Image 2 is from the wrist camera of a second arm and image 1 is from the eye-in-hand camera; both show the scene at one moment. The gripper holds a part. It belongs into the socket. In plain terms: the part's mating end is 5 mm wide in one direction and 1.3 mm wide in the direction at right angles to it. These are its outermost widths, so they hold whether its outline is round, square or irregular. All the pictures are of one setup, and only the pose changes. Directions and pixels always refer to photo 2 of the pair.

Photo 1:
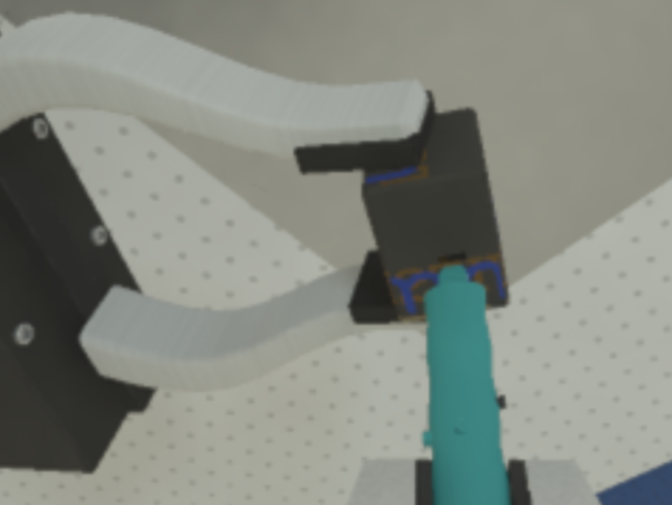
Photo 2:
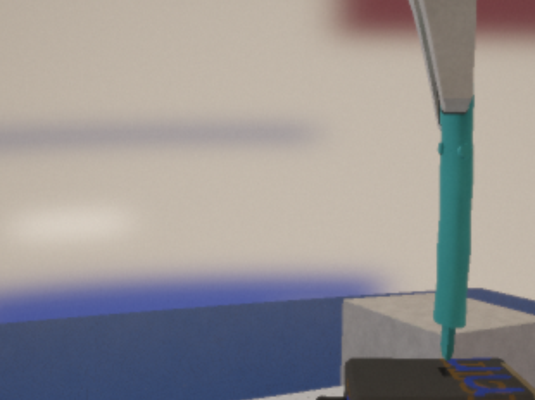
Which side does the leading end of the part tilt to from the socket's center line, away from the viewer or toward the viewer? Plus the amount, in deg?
0.2° away
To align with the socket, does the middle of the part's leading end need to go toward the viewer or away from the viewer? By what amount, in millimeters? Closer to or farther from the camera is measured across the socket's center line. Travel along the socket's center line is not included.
0.1 mm away
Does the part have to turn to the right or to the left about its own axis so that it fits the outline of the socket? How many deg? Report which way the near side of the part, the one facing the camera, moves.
0.0°
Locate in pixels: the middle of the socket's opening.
(444, 371)
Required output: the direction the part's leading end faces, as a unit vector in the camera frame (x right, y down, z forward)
[-0.01, 0.97, 0.23]
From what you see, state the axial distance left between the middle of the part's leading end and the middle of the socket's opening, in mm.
2.7

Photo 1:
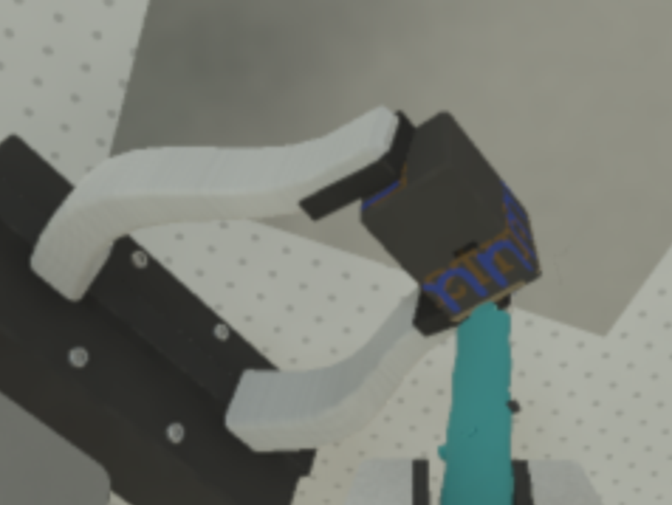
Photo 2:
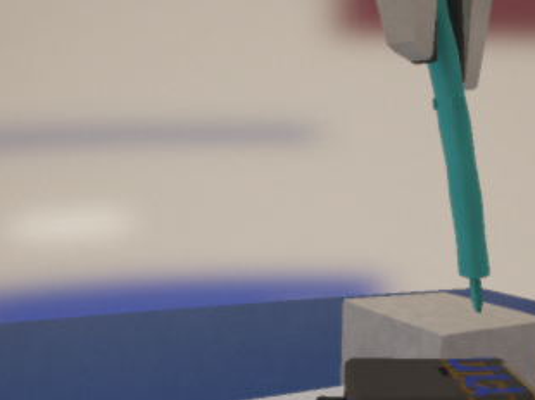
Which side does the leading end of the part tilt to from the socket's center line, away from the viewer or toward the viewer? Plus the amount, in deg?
3.4° away
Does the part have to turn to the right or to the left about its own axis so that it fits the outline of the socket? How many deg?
6.3° right
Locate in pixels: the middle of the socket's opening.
(444, 371)
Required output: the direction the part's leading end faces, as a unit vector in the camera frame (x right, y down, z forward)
[0.16, 0.96, 0.23]
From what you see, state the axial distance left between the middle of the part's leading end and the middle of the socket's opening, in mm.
12.0

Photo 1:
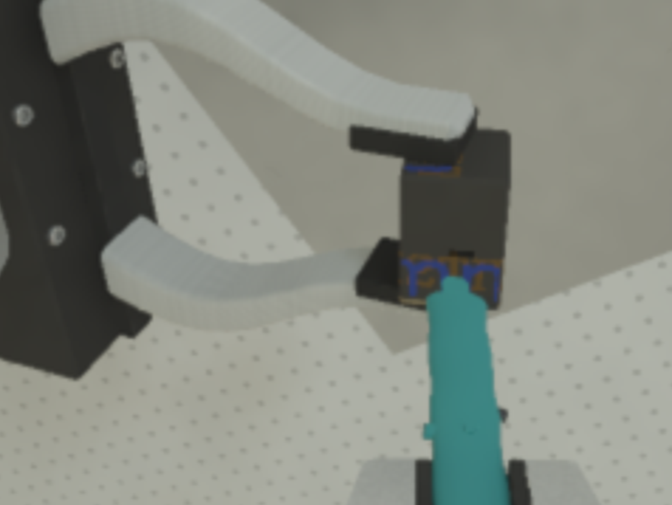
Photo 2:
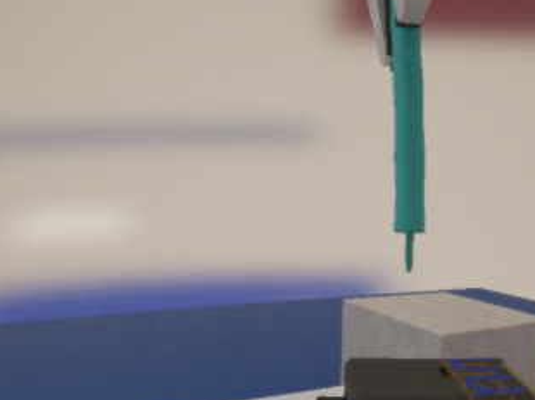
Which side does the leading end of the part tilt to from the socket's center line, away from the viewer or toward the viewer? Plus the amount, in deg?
6.0° toward
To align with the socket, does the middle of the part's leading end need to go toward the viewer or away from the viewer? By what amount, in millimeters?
2.4 mm away
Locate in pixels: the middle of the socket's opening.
(444, 371)
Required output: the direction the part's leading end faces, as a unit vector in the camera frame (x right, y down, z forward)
[-0.01, 0.99, 0.12]
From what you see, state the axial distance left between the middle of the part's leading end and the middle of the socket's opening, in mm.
19.0

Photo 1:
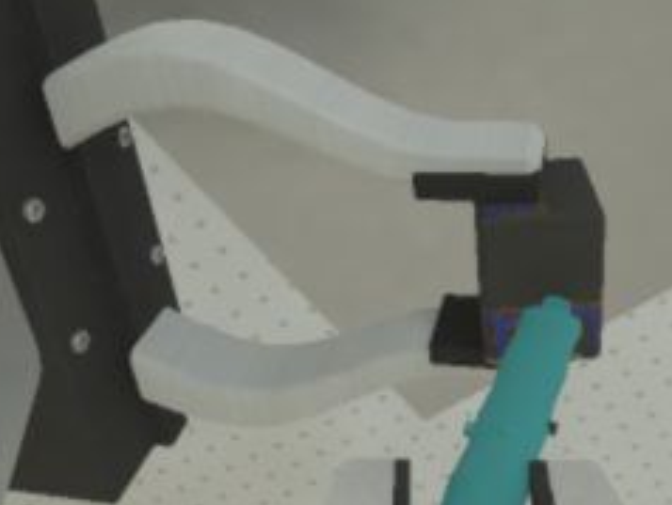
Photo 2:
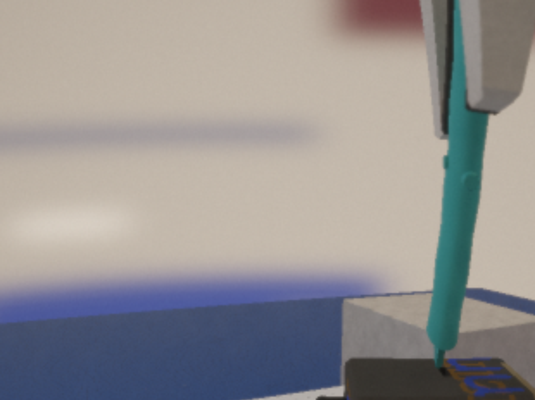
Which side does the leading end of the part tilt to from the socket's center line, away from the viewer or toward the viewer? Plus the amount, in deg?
20.5° away
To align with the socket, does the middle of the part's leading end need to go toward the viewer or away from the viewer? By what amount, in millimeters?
0.3 mm toward
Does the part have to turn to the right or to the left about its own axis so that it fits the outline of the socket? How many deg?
5.2° right
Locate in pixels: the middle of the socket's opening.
(444, 371)
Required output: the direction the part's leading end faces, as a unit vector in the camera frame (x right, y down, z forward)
[0.01, 0.83, 0.56]
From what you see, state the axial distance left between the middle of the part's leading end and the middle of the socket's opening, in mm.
1.5

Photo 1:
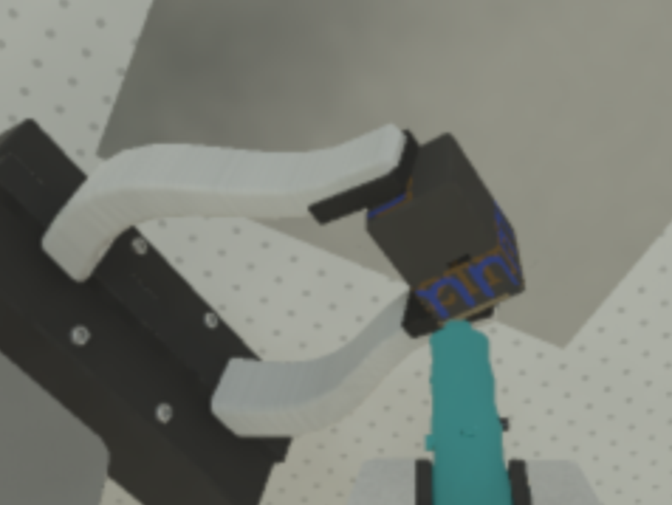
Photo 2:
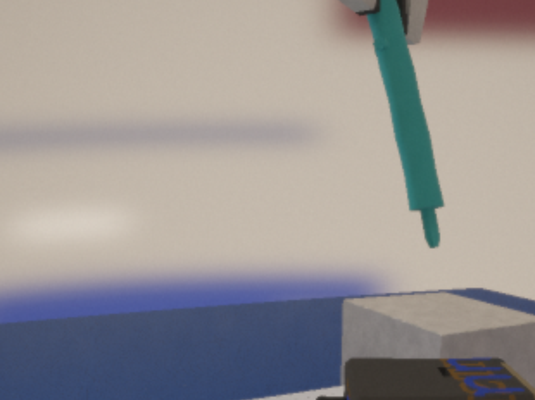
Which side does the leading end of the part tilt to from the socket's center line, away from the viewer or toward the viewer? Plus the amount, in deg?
2.6° toward
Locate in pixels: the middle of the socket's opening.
(444, 371)
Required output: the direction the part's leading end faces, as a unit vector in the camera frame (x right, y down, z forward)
[0.18, 0.98, 0.12]
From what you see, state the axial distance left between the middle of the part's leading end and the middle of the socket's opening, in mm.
23.5

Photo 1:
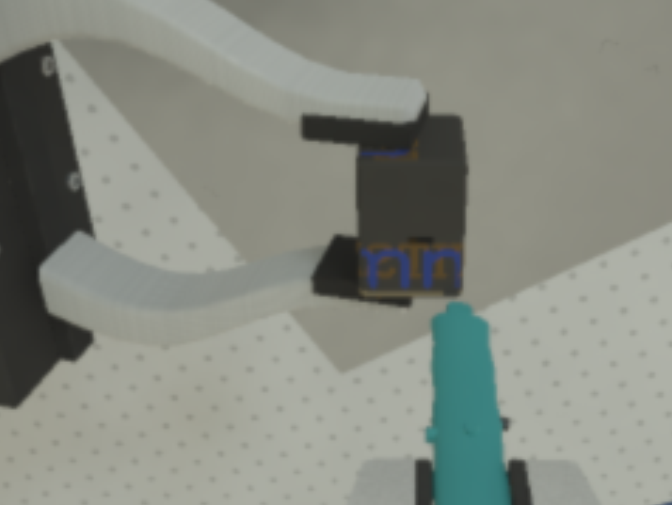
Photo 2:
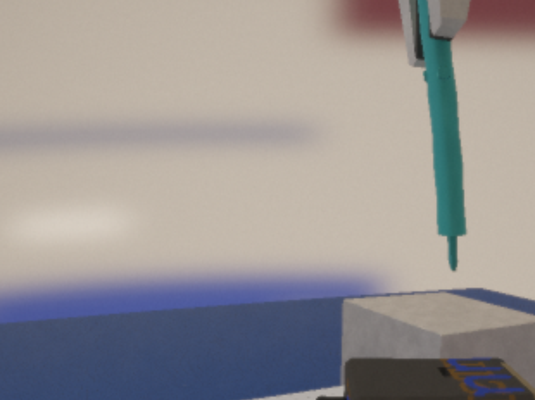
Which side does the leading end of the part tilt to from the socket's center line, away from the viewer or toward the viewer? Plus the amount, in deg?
2.2° away
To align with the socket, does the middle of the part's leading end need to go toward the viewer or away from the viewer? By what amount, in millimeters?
7.6 mm toward
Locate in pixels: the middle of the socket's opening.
(444, 371)
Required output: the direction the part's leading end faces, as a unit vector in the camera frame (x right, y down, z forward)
[0.08, 0.97, 0.24]
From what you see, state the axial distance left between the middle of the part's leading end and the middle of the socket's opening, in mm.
18.6
